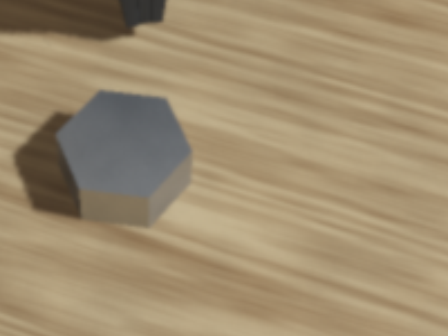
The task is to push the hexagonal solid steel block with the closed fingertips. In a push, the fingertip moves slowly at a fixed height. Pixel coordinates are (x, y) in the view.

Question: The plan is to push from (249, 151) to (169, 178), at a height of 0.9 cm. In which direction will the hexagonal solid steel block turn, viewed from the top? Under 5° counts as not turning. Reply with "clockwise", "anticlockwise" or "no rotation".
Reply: clockwise
